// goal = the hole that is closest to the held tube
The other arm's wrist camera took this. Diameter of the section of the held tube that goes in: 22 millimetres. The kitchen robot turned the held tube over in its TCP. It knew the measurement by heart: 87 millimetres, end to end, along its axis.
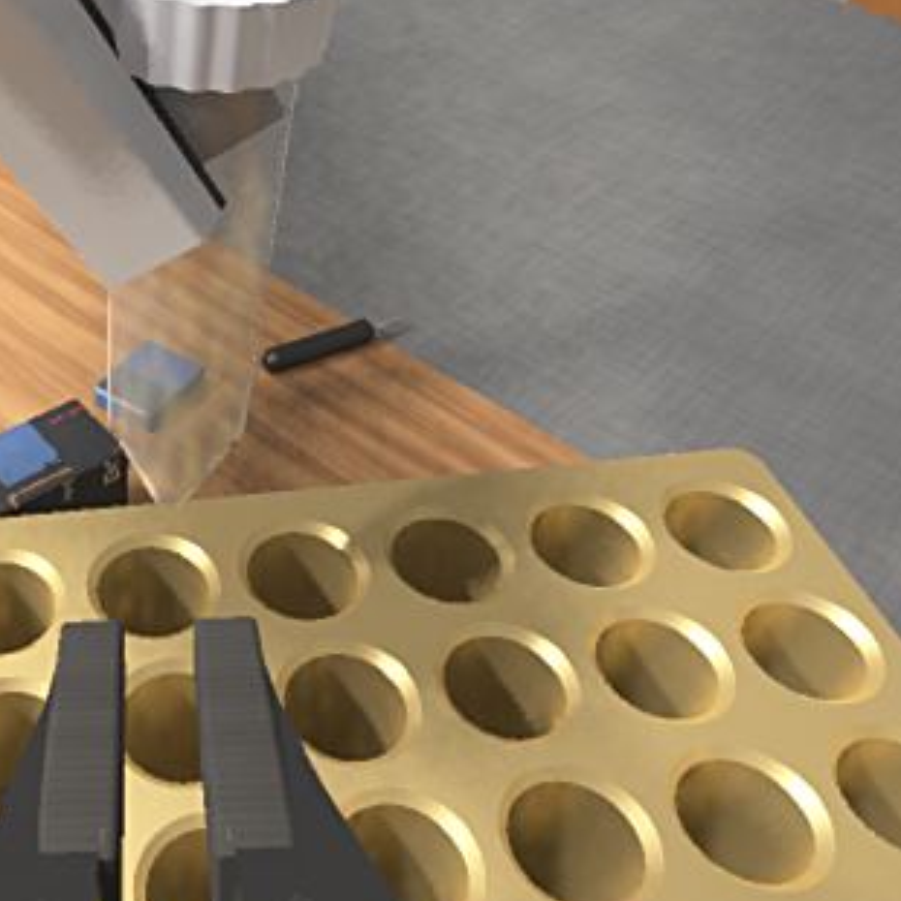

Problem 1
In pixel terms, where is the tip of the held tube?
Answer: [170, 496]
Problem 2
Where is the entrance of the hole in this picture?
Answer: [153, 584]
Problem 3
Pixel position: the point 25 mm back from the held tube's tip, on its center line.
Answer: [178, 388]
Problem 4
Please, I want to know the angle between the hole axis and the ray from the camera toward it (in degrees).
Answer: 37 degrees
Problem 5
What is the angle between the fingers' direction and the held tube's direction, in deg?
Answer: 41 degrees
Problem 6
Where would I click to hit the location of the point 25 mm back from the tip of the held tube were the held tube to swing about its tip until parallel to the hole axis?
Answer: [178, 388]
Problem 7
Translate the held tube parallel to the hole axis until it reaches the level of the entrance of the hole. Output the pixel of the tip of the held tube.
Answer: [161, 600]
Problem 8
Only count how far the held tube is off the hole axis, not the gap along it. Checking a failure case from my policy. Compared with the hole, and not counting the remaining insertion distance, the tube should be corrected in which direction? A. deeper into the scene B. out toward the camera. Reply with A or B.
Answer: A
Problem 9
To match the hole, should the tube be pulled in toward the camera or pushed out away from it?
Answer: Pushed out
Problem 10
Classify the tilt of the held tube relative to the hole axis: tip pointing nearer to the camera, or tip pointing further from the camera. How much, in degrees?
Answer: 0 degrees
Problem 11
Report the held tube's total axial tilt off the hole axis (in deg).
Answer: 0 degrees
